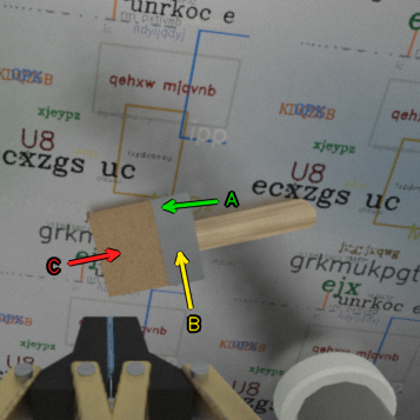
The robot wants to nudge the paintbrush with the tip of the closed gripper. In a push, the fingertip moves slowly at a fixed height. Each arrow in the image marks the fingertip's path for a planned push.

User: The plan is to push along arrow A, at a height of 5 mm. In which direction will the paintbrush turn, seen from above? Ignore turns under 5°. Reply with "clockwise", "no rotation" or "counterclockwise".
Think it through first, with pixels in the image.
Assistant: The push goes from (216, 201) to (164, 207).
In the image, it goes mostly left.
The center of mass is at (179, 239).
The push's line passes above the center of mass.
Pushing left, above the center of mass, turns it counterclockwise.
Answer: counterclockwise
